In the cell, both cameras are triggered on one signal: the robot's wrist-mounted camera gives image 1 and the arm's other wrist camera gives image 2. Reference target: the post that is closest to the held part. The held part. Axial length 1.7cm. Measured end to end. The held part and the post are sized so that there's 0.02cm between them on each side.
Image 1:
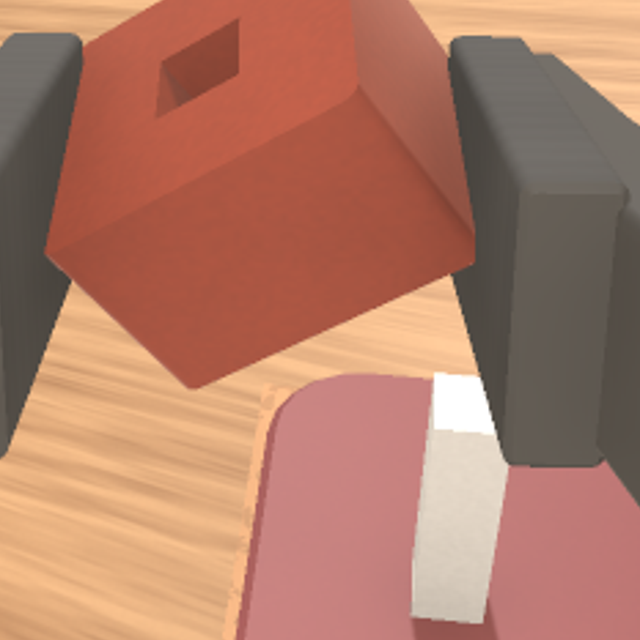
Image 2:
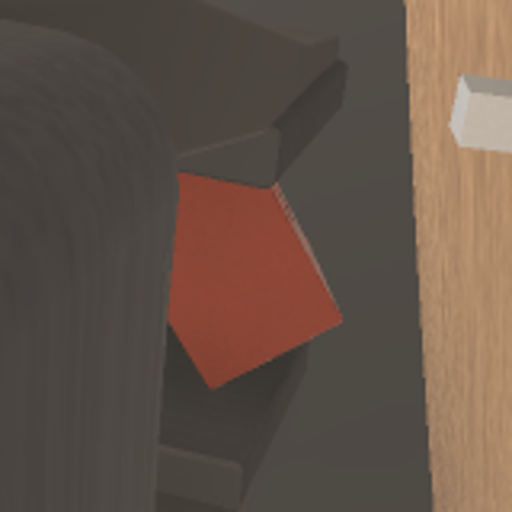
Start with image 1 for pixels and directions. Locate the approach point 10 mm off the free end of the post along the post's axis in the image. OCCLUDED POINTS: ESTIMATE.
(485, 315)
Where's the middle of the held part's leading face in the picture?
(323, 214)
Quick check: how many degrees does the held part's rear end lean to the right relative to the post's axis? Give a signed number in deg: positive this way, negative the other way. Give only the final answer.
-33
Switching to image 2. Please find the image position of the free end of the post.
(459, 109)
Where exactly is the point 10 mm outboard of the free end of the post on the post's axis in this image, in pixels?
(375, 97)
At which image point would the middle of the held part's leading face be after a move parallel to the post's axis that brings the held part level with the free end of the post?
(437, 214)
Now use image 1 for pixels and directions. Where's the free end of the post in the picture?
(473, 403)
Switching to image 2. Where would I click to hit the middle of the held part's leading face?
(280, 195)
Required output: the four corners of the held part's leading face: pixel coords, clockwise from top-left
(223, 78), (310, 247), (345, 324), (242, 130)
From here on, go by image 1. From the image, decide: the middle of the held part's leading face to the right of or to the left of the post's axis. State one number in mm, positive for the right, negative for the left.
-13.5
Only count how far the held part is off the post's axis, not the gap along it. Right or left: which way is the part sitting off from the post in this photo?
left
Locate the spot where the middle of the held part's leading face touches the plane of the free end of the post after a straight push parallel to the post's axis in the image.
(315, 390)
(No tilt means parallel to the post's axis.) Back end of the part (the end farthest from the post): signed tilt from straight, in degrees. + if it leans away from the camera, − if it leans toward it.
-10°
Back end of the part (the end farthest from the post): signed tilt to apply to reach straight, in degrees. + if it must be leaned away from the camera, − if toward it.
10°
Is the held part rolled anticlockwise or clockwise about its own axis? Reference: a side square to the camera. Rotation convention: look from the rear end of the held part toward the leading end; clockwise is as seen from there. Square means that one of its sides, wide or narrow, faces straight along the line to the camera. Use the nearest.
Clockwise
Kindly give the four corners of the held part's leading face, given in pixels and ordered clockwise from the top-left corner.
(197, 179), (447, 48), (489, 260), (186, 397)
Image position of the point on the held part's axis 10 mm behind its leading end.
(252, 130)
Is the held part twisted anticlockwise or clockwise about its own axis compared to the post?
Anticlockwise
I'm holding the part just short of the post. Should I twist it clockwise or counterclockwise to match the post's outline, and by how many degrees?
Clockwise, 6 degrees.
